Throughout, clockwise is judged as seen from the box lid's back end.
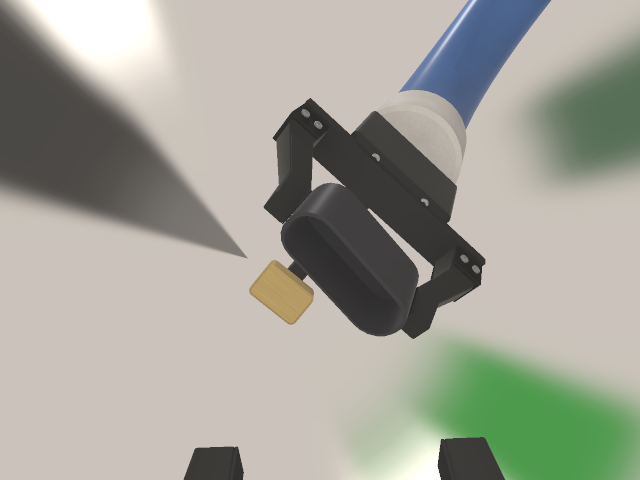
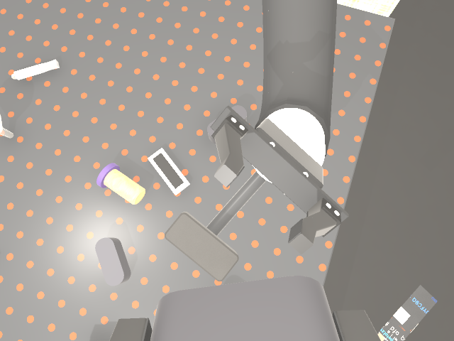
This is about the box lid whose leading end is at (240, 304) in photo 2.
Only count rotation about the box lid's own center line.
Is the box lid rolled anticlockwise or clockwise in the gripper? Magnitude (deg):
Anticlockwise, 8°

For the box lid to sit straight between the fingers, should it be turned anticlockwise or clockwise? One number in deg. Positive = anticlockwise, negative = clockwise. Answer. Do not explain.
-8
